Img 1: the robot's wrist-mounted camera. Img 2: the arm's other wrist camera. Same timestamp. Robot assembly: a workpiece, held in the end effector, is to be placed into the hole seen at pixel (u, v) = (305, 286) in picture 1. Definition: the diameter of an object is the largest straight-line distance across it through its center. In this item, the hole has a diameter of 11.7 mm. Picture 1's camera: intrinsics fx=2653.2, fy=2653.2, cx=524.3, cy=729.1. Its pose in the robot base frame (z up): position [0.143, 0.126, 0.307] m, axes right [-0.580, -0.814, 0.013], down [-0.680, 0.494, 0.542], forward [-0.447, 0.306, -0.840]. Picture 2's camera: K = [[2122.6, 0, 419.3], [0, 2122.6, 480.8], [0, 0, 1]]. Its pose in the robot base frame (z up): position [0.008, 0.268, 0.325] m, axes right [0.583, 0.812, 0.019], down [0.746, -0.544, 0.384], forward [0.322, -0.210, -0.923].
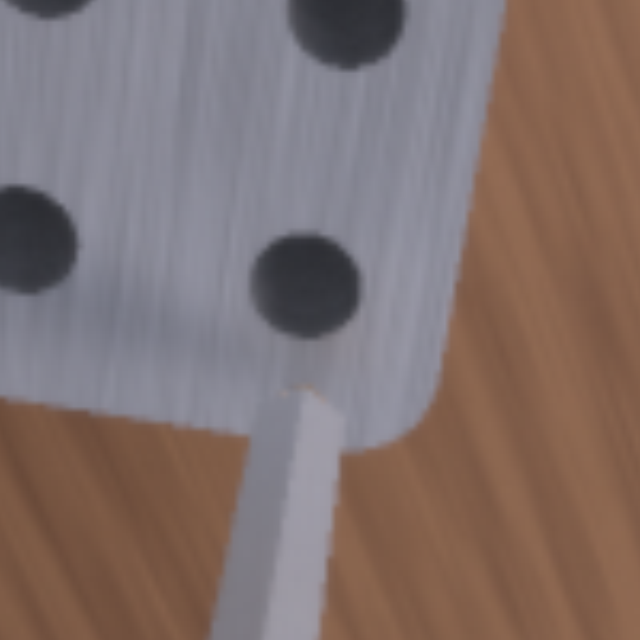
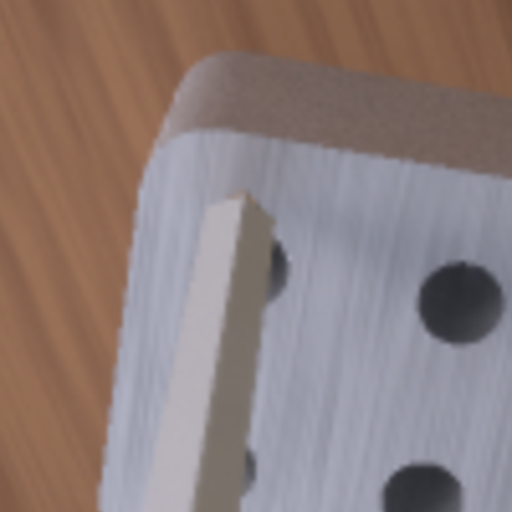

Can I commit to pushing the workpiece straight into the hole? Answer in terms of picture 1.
No. Tilt the workpiece's rear end 5 degrees away from the viewer, pivoting on its leading end. Shift the workpiece 1.4 mm to the left and 10.5 mm toward the viewer. Then slide it straight in.
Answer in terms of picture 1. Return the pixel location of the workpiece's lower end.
[305, 386]
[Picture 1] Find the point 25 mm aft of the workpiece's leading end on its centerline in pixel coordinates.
[290, 476]
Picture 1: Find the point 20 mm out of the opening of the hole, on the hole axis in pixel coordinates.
[293, 369]
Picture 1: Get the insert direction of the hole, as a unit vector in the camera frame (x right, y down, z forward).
[-0.01, -0.54, 0.84]
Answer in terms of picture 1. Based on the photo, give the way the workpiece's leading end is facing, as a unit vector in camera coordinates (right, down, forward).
[-0.02, -0.46, 0.89]
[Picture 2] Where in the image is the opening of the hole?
[245, 268]
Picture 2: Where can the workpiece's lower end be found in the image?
[244, 194]
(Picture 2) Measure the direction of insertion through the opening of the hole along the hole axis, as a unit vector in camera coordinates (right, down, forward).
[-0.02, -0.38, 0.92]
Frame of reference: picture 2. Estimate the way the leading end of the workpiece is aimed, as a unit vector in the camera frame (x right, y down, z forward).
[-0.02, -0.46, 0.89]
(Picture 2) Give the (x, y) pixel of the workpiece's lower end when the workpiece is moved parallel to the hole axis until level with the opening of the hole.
[245, 191]
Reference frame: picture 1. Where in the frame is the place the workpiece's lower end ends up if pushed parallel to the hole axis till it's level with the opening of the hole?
[306, 379]
